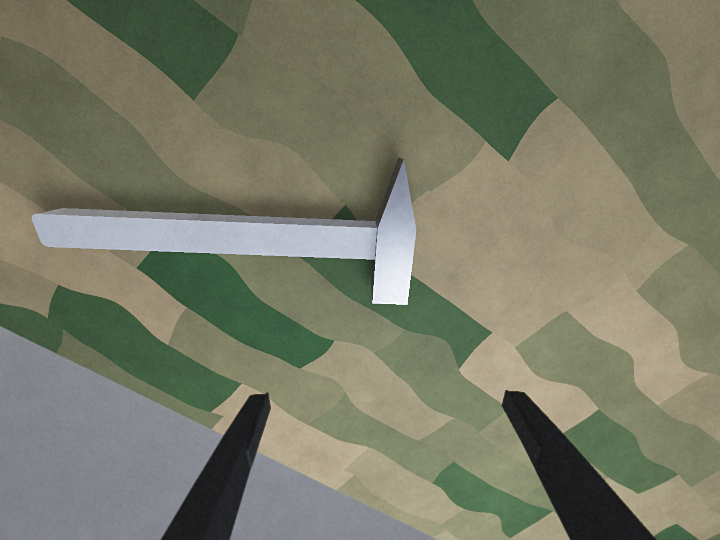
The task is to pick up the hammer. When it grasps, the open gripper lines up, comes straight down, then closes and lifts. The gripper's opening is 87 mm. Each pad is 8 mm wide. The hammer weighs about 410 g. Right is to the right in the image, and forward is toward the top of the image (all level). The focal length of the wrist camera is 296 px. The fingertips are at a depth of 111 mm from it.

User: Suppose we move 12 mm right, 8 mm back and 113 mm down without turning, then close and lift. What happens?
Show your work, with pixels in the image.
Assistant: Open fingertips: (329, 285) and (448, 284)
Their height above the table: 12 mm
Way in: clear.
The fingers overlap it by 12 mm from their tips.
Width at the pads: 24 mm
Once gripped, the pads press on it head-on.
Weight: about 410 g
Center of mass: (369, 244), 33 mm horizontally from the middle of where it's gripped
The pads can hold that.
Answer: It's held firmly, and lifts cleanly.

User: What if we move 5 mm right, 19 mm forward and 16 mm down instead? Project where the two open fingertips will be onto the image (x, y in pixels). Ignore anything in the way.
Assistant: (288, 332) and (506, 330)

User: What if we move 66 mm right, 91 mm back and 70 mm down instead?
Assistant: (404, 416) and (526, 414)
